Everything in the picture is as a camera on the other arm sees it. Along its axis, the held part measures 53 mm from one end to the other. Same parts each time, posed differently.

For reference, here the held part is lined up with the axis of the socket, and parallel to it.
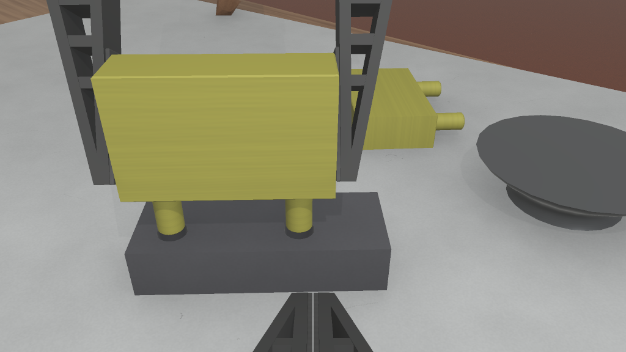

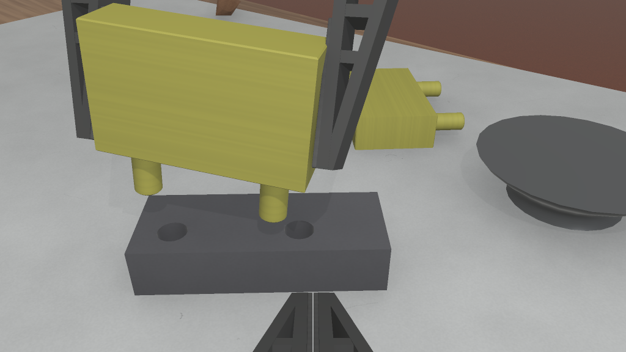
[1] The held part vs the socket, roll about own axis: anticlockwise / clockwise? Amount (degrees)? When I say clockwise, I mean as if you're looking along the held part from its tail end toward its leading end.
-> Clockwise, 15°
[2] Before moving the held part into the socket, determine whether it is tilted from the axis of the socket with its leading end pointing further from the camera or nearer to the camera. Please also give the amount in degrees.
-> Further, 1°
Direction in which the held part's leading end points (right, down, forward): [-0.09, 0.84, 0.53]

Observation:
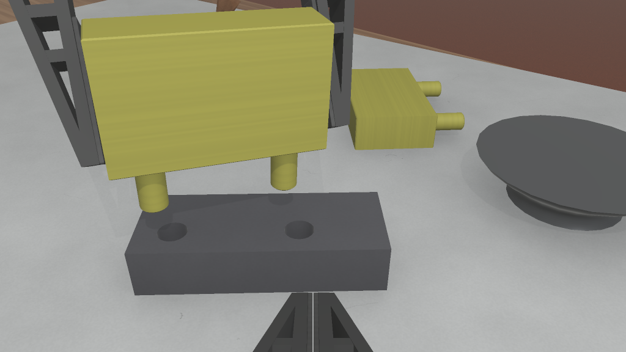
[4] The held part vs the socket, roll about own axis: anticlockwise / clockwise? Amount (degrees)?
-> Anticlockwise, 18°
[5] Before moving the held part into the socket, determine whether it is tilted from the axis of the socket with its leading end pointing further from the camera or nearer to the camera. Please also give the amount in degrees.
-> Further, 1°
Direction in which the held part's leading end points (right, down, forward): [-0.04, 0.84, 0.54]
